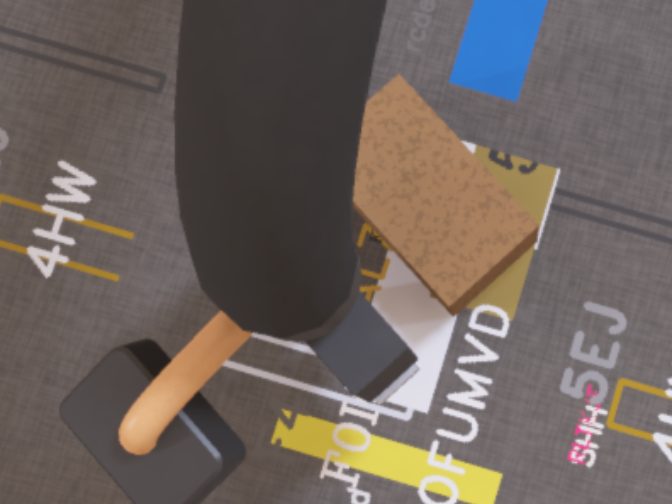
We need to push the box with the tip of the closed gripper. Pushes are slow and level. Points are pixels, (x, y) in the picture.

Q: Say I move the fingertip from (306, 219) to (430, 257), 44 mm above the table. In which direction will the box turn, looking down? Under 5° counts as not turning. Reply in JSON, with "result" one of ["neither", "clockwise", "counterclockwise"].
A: {"result": "counterclockwise"}
